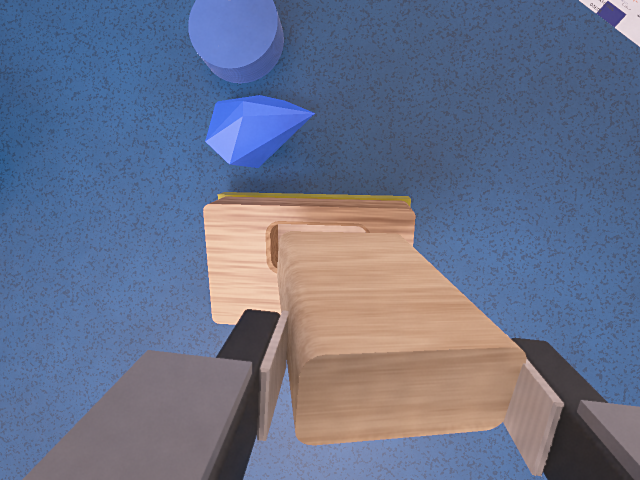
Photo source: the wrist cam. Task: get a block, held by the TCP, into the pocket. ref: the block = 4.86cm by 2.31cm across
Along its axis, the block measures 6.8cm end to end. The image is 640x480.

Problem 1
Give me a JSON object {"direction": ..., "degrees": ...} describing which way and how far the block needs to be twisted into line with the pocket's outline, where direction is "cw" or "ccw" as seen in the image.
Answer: {"direction": "ccw", "degrees": 4}
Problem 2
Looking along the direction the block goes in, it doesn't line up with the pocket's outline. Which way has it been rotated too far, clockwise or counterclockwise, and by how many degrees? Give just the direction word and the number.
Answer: clockwise 4
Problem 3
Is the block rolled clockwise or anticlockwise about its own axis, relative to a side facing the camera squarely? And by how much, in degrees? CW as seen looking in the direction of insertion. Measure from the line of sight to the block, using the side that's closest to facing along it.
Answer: Clockwise, 31 degrees
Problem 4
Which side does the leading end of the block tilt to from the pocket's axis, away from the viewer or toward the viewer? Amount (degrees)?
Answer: Toward, 2 degrees
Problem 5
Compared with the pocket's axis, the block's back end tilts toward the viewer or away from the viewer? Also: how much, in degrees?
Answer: Away, 2 degrees
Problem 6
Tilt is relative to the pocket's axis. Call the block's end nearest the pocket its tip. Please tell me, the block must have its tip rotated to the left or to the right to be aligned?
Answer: To the right.
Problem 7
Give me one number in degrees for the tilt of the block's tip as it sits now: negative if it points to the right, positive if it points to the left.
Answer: +16°
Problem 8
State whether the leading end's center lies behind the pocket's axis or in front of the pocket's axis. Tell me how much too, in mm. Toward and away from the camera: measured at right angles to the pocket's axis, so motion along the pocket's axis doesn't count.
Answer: In front, 14 mm
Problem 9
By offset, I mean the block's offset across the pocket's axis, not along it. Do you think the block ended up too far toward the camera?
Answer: Yes
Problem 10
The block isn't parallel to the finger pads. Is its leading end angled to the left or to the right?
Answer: Left
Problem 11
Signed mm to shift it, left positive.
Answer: 11 mm
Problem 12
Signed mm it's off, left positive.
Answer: -11 mm
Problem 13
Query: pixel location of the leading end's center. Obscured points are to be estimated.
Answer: (341, 260)
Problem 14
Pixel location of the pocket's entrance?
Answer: (317, 249)
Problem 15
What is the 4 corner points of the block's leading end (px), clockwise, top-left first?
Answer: (279, 230), (406, 233), (396, 287), (276, 287)
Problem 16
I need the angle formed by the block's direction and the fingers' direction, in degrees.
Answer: 15 degrees
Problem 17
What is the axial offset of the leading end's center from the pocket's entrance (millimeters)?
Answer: 48 mm
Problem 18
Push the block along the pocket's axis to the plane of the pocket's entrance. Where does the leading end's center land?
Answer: (345, 229)
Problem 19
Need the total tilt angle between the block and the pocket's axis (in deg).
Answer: 16 degrees
